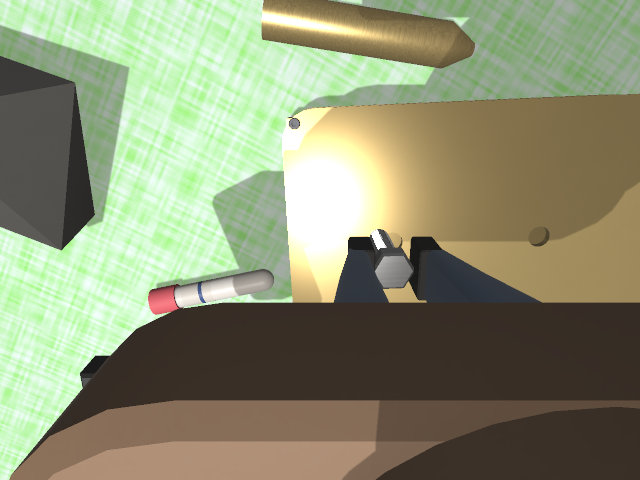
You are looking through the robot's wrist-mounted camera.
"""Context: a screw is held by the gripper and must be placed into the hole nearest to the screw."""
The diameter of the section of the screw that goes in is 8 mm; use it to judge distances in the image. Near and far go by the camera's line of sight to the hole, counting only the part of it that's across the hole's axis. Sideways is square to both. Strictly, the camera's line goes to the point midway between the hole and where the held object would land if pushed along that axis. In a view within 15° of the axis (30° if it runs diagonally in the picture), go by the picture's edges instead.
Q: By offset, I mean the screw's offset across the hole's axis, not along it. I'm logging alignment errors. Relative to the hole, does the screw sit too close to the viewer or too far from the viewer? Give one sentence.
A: It sits too close to the viewer.
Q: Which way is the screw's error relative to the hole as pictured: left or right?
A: Left
